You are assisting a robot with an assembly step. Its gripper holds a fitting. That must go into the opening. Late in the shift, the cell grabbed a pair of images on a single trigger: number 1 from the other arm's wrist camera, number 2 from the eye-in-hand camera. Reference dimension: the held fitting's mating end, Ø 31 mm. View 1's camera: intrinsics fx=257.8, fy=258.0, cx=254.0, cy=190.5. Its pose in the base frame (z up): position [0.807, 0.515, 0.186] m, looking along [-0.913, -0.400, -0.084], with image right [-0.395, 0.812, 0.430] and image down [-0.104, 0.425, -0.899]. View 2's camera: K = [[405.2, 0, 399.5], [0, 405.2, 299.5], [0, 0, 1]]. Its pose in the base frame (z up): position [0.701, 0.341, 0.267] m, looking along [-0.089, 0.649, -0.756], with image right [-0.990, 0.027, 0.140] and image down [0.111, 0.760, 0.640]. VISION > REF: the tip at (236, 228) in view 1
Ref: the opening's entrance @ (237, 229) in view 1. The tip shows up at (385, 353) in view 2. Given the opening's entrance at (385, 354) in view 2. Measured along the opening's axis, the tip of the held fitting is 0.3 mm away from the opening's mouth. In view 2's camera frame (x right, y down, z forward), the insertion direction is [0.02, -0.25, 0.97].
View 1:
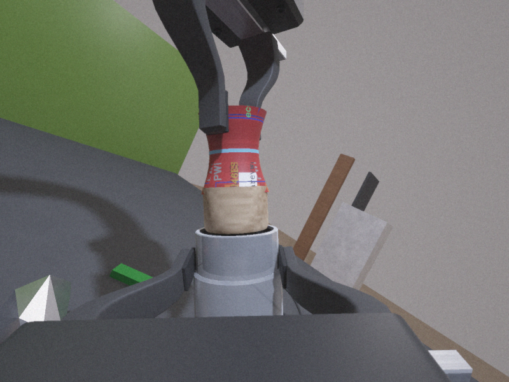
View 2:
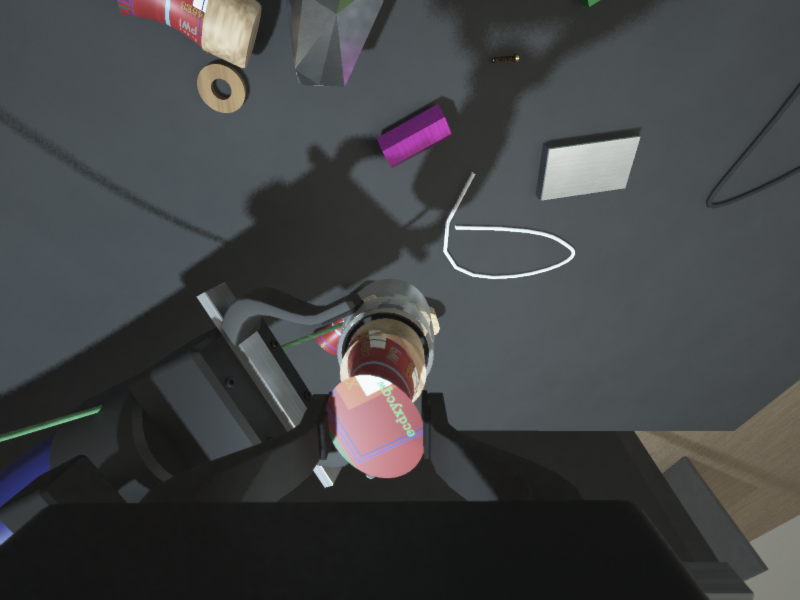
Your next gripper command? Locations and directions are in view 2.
It's lined up and straight, so push it straight in.
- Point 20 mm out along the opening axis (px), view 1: (235, 187)
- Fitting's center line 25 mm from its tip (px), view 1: (234, 177)
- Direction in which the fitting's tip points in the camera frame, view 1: [0.03, 1.00, 0.01]
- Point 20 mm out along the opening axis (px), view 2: (382, 375)
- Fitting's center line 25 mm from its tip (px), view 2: (382, 380)
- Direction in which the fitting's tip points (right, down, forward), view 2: [0.02, -0.24, 0.97]
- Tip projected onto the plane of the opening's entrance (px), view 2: (385, 353)
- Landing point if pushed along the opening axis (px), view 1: (236, 228)
